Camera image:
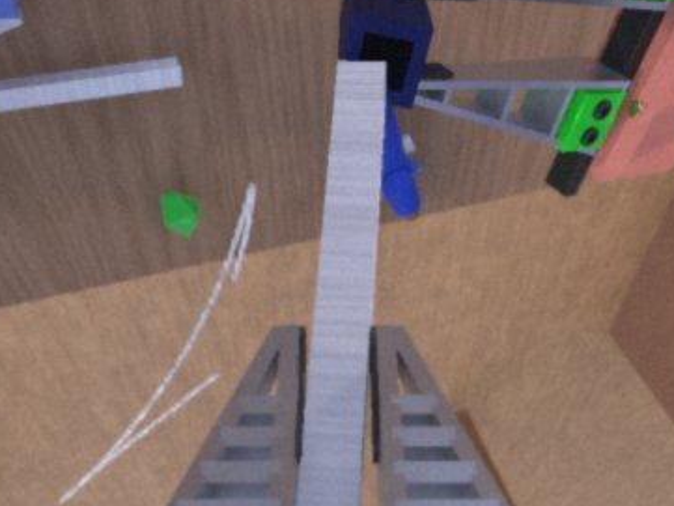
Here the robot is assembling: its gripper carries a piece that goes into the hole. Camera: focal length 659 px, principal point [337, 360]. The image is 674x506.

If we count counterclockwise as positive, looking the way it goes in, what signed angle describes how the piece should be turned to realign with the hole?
-14.0°

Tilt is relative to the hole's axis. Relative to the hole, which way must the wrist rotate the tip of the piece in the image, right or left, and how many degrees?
Left, 6.3 degrees

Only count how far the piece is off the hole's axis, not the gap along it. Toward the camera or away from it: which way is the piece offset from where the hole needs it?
Away

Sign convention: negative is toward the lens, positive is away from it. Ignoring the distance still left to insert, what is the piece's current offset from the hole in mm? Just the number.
1.3

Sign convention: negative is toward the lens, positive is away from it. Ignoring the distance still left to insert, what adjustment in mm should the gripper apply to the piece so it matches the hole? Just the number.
-1.3

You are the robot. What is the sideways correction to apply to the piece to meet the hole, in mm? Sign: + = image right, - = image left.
+4.4 mm

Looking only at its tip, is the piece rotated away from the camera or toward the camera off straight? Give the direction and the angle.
Toward the camera, 25.2°

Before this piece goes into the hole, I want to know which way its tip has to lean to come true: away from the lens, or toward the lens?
Away from the lens

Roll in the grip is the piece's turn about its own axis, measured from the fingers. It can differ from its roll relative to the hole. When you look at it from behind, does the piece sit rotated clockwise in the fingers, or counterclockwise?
counterclockwise

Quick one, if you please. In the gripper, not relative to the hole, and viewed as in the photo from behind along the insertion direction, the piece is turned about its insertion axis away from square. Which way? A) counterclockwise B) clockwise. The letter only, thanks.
A
